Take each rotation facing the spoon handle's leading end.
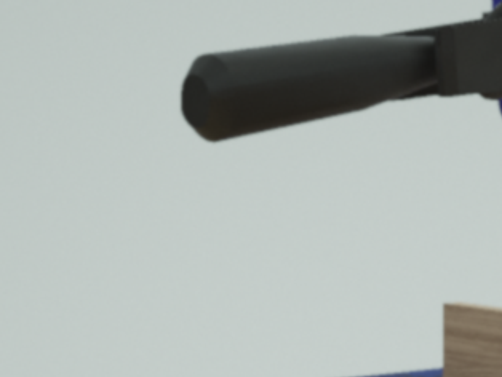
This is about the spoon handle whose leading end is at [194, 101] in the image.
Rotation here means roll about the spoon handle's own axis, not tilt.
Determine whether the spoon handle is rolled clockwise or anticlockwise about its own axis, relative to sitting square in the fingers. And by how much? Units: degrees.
Clockwise, 20.0°
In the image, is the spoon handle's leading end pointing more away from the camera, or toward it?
Toward
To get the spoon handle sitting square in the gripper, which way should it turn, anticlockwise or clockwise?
Anticlockwise
